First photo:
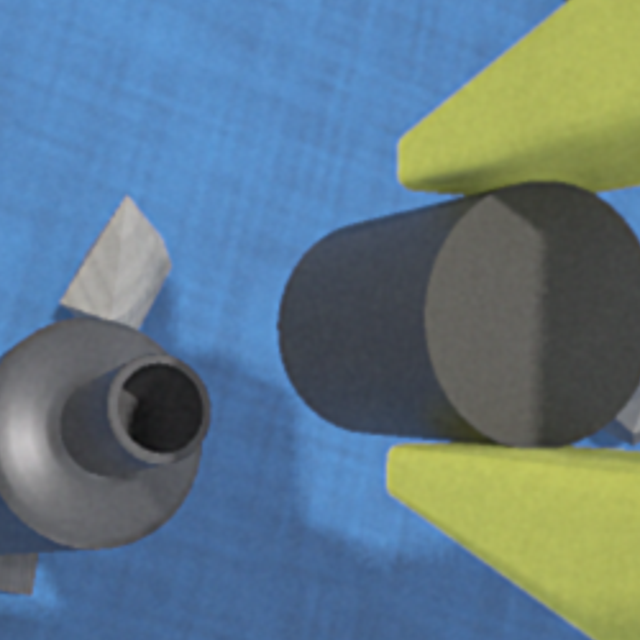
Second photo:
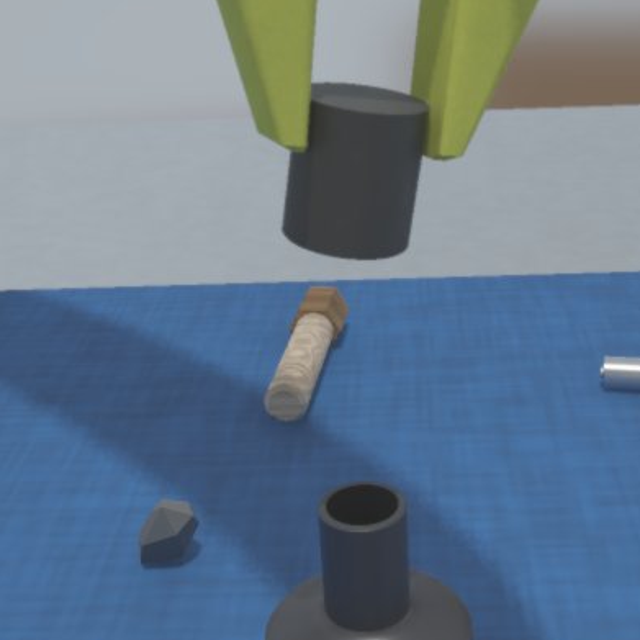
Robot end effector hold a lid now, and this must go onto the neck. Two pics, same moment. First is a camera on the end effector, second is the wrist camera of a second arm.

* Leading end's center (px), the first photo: (372, 328)
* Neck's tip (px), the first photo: (160, 408)
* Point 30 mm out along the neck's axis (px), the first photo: (290, 361)
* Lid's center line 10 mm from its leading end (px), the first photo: (450, 322)
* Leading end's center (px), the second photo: (345, 238)
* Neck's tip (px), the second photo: (362, 504)
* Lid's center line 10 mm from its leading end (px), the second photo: (354, 167)
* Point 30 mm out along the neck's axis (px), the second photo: (352, 323)
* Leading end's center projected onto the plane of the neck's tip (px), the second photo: (359, 504)
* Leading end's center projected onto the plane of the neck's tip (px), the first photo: (162, 404)
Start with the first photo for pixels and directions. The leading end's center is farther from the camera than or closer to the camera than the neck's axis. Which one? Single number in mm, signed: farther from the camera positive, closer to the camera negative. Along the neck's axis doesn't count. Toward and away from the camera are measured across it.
0
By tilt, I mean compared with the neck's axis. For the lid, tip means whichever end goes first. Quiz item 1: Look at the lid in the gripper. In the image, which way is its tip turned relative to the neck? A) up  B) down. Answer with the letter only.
A
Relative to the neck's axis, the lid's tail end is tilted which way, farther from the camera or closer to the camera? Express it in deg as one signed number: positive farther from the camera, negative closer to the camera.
-5
